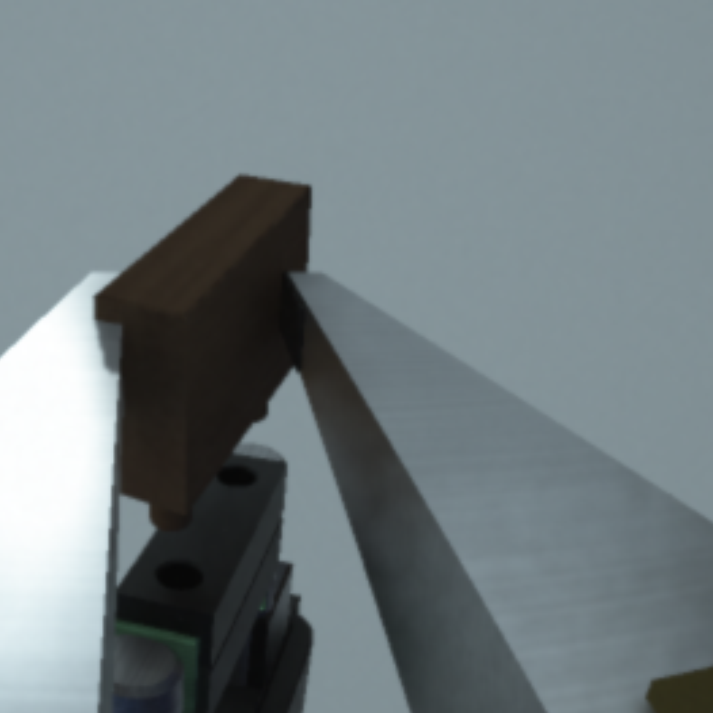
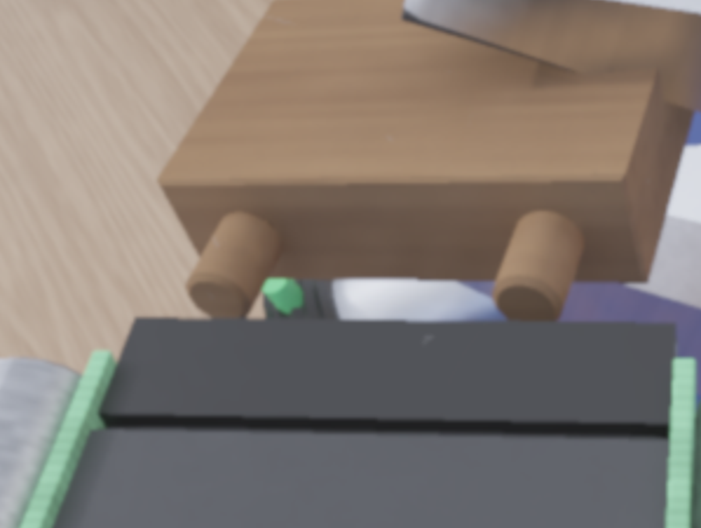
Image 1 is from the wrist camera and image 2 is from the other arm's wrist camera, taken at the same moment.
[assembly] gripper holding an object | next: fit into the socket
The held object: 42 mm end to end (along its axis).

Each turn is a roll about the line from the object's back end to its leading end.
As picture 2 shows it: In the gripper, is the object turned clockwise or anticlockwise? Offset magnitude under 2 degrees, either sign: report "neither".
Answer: Anticlockwise
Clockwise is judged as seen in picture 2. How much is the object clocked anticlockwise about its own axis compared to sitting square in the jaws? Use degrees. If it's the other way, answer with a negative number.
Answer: +28
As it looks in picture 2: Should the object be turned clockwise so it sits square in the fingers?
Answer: Yes
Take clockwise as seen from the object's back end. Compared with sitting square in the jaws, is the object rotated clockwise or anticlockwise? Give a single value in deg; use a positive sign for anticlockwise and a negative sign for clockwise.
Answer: -28
